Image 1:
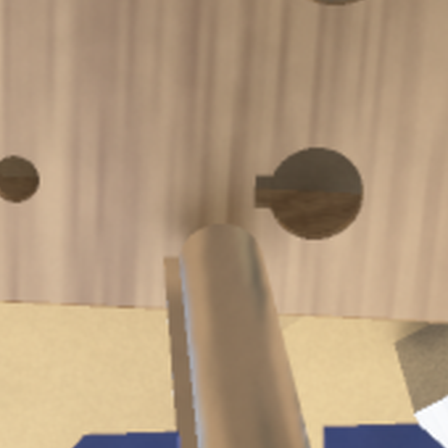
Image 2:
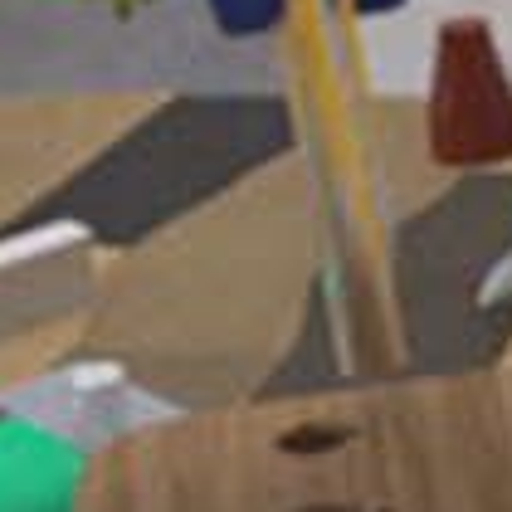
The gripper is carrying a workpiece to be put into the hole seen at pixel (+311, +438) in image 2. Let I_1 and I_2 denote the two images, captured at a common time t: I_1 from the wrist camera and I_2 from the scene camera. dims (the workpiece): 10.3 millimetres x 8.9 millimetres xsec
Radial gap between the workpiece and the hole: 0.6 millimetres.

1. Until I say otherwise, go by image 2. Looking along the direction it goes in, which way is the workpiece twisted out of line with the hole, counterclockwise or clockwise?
It's twisted 5° counterclockwise out of line.

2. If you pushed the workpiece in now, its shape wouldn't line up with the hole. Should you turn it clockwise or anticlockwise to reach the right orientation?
Turn it clockwise.

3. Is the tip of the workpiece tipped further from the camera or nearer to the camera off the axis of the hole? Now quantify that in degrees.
Further, 1 degree

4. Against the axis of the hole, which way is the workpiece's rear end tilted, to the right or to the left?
Left

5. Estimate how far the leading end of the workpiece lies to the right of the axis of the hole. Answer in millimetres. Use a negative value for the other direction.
9.8

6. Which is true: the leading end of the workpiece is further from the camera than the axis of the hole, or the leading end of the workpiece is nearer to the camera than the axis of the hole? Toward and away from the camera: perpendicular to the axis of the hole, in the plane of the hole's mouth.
Further
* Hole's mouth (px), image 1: (315, 194)
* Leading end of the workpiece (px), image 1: (220, 263)
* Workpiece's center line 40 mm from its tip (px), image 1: (248, 424)
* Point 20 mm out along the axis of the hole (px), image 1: (330, 256)
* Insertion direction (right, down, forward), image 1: [-0.01, -0.41, 0.91]
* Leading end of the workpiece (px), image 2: (374, 365)
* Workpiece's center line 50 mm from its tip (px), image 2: (307, 15)
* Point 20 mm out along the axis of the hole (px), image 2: (290, 301)
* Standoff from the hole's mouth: 6.5 mm
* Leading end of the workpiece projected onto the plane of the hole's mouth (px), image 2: (381, 408)
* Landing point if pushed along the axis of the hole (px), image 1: (220, 243)
